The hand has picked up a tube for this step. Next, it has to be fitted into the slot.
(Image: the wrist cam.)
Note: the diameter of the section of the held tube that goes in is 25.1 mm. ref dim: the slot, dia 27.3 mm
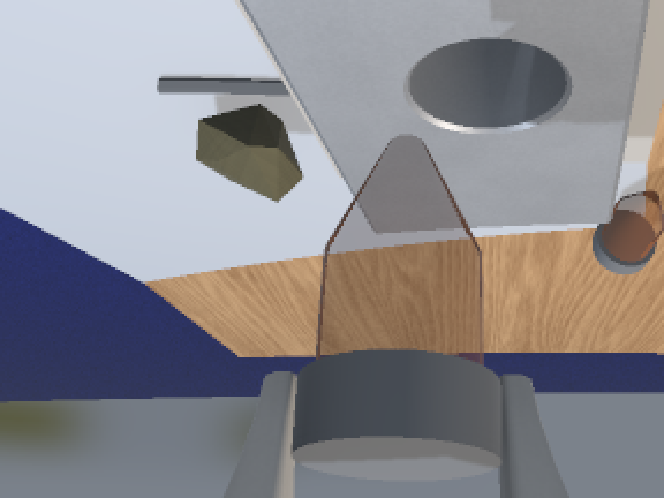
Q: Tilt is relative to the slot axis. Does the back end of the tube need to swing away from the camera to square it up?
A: Yes
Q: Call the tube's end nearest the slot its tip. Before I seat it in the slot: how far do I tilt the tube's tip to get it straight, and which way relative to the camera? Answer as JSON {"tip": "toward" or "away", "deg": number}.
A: {"tip": "toward", "deg": 6}
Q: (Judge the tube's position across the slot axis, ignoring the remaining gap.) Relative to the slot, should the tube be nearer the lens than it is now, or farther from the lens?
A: Nearer
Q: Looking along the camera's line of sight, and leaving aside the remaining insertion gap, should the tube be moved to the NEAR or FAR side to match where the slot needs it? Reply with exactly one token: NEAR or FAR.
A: NEAR
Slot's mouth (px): [488, 90]
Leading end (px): [406, 145]
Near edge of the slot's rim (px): [491, 41]
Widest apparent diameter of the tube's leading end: 36 px
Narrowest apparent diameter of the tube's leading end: 21 px
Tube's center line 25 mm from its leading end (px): [402, 271]
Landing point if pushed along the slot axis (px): [407, 106]
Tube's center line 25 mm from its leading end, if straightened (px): [405, 278]
